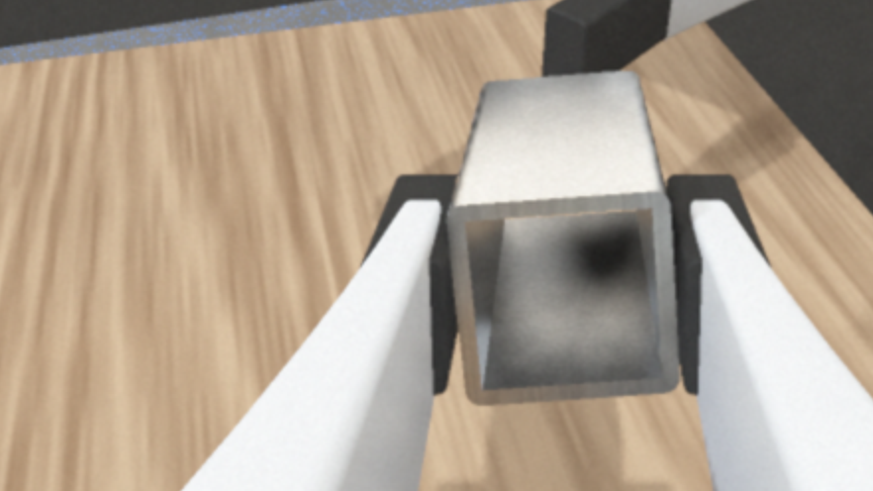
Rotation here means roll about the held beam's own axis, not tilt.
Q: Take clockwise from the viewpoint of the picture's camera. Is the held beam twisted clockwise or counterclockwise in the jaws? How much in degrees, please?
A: 4.4° counterclockwise
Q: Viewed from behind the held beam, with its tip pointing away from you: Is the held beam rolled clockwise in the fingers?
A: No
